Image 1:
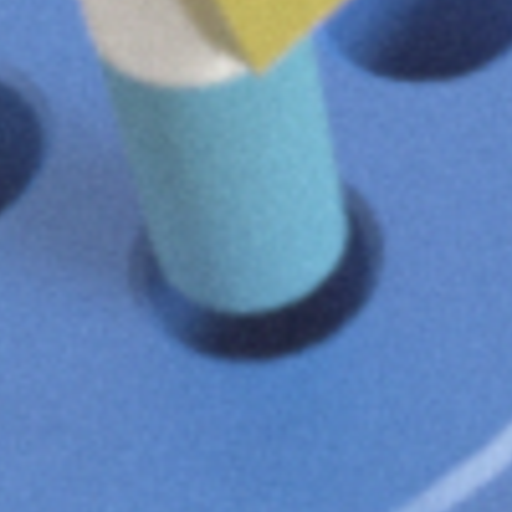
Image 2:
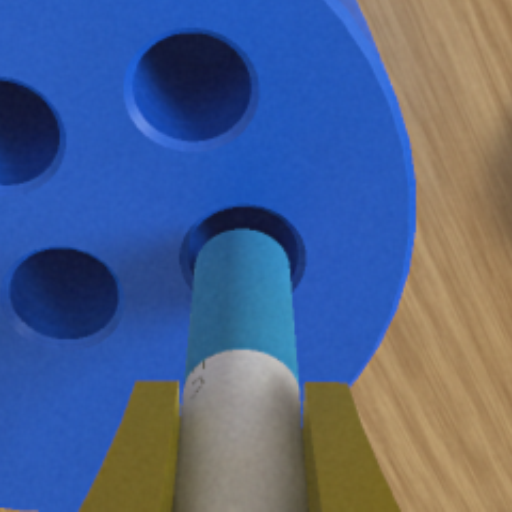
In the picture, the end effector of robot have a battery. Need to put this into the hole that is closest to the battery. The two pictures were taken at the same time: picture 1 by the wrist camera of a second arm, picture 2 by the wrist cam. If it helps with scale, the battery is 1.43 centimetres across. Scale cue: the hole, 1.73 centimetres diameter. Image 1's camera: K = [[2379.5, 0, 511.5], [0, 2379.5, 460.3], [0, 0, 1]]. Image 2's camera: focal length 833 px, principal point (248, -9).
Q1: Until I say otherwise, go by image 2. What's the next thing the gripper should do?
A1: It's lined up and straight, so guide it straight in.
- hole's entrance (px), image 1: (255, 259)
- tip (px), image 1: (251, 236)
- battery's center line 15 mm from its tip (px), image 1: (219, 105)
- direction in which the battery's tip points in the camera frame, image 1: [0.05, 0.53, 0.85]
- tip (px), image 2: (242, 268)
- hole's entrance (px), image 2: (242, 259)
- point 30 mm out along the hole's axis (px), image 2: (241, 412)
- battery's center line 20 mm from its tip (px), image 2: (241, 365)
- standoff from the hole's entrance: 2.5 mm
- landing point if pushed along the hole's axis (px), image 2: (242, 258)
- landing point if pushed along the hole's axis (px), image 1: (256, 256)
